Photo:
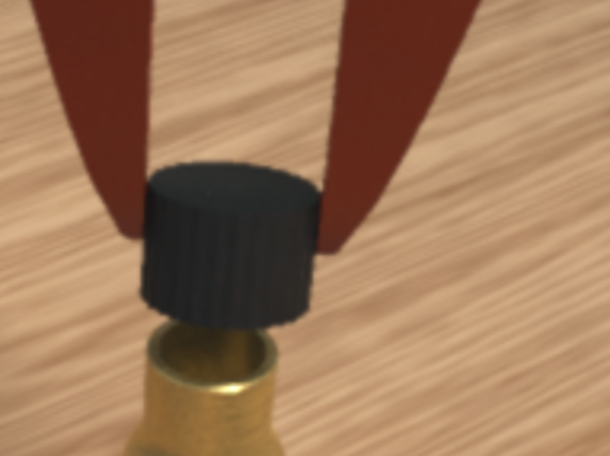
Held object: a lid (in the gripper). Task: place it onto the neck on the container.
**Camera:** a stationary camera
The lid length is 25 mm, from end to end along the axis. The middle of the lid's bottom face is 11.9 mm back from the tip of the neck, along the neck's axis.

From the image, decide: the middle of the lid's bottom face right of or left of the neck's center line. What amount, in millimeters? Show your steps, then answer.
Leading end at [224, 299], neck at [212, 348]
Gap along the axis ≈ 11.9 mm
Pushed straight on, it lands at [221, 344]
Its miss has a component of 8.4 px right
Scale that way ≈ 4.69 px/mm
Offset = 8.4 / 4.69 = 1.8 mm
Answer: 1.8 mm right
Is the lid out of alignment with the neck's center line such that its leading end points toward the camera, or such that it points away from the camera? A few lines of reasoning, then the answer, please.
Leading end at [224, 299]
20 mm back along its center line: [232, 207]
If it were straight, that would be at [230, 217]
The difference has a component of 13.2 px away from the camera
At about 2.63 px/mm, that's 13.2 / 2.63 = 5.0 mm
Its top leans asin(5.0 / 20) = 14° that way, so its leading end points toward the camera
Answer: toward
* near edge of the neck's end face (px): [209, 387]
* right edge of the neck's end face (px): [276, 353]
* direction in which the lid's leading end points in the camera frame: [-0.07, 0.90, 0.42]
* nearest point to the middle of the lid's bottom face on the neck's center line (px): [215, 302]
